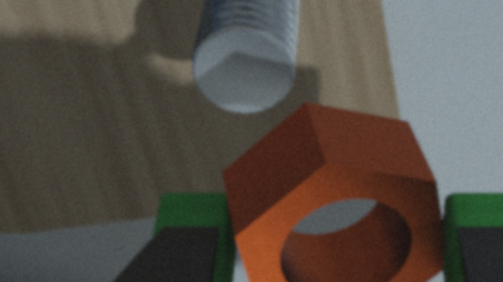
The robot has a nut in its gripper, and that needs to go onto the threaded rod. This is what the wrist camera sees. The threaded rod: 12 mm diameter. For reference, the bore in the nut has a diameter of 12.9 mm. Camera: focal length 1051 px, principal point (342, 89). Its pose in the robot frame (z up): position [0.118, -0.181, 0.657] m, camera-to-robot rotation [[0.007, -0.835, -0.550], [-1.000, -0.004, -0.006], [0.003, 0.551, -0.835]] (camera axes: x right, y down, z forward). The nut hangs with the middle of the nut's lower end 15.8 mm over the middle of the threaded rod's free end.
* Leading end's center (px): (324, 185)
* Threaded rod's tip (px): (242, 73)
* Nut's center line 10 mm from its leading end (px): (346, 250)
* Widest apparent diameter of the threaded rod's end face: 102 px
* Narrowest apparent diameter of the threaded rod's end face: 84 px
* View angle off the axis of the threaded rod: 32.9 degrees
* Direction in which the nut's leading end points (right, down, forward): [-0.22, -0.54, 0.81]
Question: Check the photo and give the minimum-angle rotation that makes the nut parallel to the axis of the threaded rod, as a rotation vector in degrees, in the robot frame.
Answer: [-12, 0, 0]
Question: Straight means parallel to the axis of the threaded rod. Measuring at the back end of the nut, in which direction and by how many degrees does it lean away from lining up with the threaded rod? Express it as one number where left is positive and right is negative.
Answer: -12.3°
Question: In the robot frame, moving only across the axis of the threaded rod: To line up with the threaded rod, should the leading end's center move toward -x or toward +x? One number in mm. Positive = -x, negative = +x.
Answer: -4
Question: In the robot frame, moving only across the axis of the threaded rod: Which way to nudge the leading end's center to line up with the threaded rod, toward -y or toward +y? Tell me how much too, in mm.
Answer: 10 mm +y
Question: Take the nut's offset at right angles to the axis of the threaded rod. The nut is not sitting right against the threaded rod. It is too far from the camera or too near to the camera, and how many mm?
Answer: Too far from the camera, by 3 mm.
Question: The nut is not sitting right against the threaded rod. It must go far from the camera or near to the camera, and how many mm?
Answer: Near to the camera, by 3 mm.
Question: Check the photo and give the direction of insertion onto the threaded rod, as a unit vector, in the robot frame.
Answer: [0.00, 0.00, -1.00]
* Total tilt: 12.3 degrees
